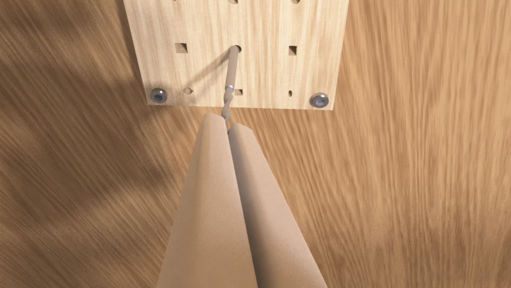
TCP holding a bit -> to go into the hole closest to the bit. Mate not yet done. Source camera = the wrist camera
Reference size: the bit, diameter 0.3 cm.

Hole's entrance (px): (236, 49)
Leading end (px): (234, 48)
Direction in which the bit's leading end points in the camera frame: [0.04, -0.72, 0.69]
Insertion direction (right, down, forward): [0.06, -0.72, 0.70]
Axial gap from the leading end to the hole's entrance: 0.2 mm
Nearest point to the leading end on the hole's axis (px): (236, 49)
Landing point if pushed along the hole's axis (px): (234, 48)
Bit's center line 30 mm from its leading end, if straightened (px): (225, 104)
